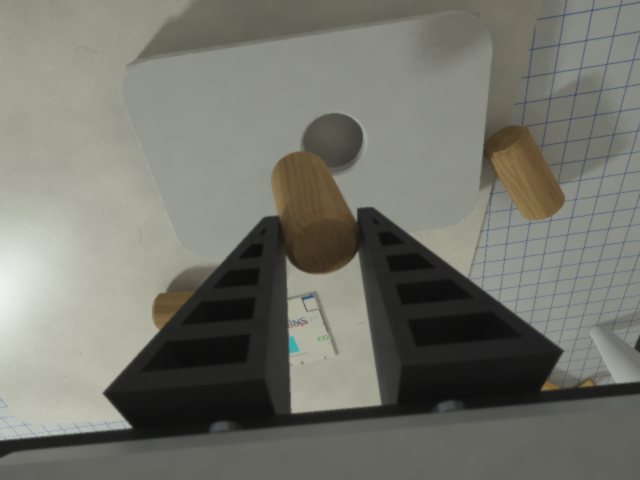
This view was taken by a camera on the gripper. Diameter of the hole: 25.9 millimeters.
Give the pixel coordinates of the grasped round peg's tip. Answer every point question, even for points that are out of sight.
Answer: [299, 177]
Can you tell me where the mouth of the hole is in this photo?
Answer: [334, 145]
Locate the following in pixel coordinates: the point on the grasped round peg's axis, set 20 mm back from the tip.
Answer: [308, 202]
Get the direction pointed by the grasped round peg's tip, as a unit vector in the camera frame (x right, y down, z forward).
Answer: [-0.18, -0.52, 0.84]
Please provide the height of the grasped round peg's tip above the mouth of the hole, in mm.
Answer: 31
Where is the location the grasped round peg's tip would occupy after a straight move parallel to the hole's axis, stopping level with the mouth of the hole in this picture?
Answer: [298, 144]
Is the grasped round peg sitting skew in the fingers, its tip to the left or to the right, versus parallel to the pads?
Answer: Left
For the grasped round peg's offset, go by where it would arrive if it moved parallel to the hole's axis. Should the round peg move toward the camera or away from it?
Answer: away
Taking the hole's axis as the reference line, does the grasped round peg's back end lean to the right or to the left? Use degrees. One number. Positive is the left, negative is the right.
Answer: -8
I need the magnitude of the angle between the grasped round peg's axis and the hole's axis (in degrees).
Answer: 8
